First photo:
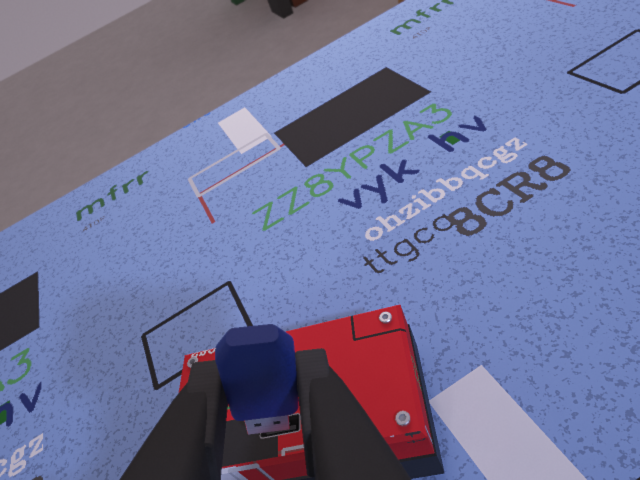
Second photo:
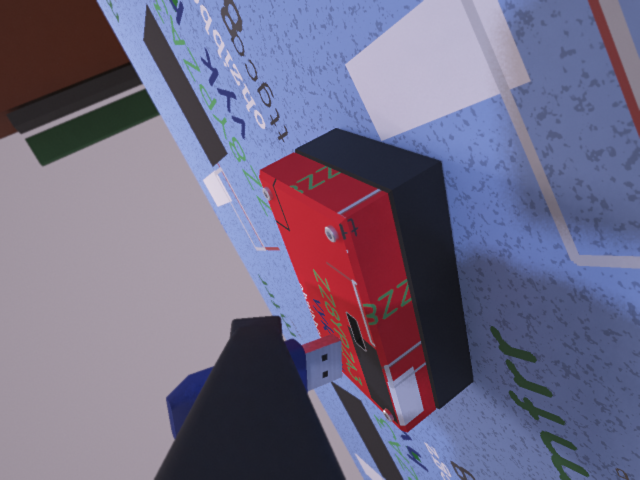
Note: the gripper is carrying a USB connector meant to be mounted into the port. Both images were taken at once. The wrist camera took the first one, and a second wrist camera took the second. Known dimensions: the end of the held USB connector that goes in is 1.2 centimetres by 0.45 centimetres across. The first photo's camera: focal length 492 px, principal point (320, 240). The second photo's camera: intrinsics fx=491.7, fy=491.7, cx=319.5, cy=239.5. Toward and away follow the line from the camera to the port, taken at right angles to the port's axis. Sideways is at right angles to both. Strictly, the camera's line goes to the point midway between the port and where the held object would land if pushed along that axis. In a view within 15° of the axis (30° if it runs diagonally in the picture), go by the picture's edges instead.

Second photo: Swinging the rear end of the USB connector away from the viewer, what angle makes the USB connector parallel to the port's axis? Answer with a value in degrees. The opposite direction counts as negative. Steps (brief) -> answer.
If it were straight, the USB connector would be seen about 76° from end-on
It's seen about 63° from end-on
Its rear end leans 76 - 63 = 13° toward the viewer, so its tip points away from the viewer
So: 13
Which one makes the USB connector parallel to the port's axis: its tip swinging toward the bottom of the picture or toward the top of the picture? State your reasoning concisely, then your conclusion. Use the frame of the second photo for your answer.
Tip at (337, 355)
30 mm back along its center line: (237, 394)
If it were straight, that would be at (245, 420)
The difference has a component of 25.4 px toward the top of the picture
At about 4.03 px/mm, that's 25.4 / 4.03 = 6.3 mm
Its rear end leans asin(6.3 / 30) = 12° that way, so its tip points toward the bottom of the picture
So: Up
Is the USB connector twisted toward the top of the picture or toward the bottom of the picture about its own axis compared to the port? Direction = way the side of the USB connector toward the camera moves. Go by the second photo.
Up
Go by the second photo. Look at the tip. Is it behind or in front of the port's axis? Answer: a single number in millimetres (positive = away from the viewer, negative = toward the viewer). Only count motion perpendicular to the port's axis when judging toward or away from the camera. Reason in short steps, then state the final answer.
The second photo: tip at (337, 355), port at (356, 331)
The first photo: tip at (268, 424), port at (280, 425)
Let g be the gap along the axis, d the offset away from the second photo's camera, and s the offset downward in the second photo
s ≈ 2.4 mm
In the second photo it looks 7.9 mm out along the axis: 0.96 g + 0.29 d = 7.9
In the first photo it looks 2.6 mm out along the axis: 0.53 g + 0.84 d - 0.1 s = 2.6
Solving: g = 8.9 mm, d = -2.2 mm
So: -2.2
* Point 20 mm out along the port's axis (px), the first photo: (253, 397)
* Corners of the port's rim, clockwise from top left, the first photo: (261, 421), (299, 413), (299, 430), (260, 438)
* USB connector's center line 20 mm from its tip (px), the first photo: (262, 391)
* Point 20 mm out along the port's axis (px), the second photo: (299, 371)
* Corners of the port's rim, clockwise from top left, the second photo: (346, 311), (356, 320), (366, 351), (356, 342)
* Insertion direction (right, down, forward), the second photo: [0.81, -0.49, 0.33]
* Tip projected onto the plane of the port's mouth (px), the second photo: (363, 337)
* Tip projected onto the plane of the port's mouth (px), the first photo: (280, 436)
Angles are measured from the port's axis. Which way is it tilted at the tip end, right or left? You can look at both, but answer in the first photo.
left
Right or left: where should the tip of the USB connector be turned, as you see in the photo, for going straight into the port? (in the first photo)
right
